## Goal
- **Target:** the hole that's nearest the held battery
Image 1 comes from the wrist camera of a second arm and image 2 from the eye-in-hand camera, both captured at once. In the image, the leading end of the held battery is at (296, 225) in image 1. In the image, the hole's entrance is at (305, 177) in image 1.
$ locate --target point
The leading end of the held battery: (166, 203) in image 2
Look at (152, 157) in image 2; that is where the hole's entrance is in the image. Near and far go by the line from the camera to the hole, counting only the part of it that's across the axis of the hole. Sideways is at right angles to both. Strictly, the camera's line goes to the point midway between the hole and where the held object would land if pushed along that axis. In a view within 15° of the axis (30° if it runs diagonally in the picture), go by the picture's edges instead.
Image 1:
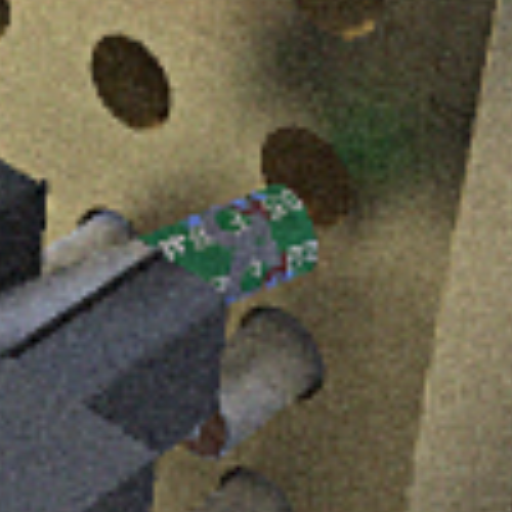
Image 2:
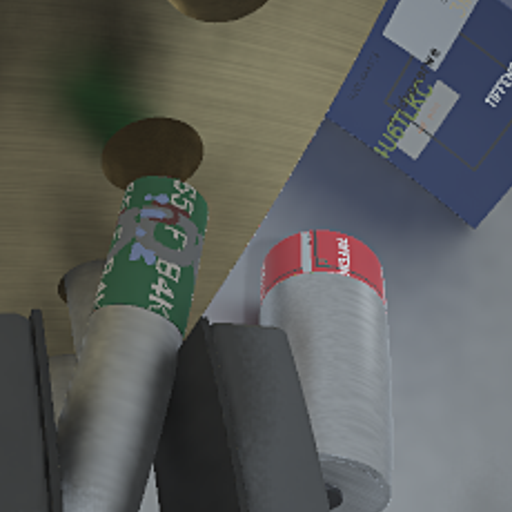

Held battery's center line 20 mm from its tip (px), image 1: (140, 287)
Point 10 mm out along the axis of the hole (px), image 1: (252, 214)
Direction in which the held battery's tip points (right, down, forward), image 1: [0.91, -0.31, 0.29]
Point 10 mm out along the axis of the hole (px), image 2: (173, 219)
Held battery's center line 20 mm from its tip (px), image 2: (133, 343)
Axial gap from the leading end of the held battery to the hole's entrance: 4 mm
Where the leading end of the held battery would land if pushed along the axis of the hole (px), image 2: (159, 180)
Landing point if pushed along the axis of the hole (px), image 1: (316, 211)
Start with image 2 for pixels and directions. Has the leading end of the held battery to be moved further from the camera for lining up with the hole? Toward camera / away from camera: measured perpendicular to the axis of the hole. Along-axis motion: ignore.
No
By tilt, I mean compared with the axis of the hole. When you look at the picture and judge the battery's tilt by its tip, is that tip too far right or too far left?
The tip is too far right.
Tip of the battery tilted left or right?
Right
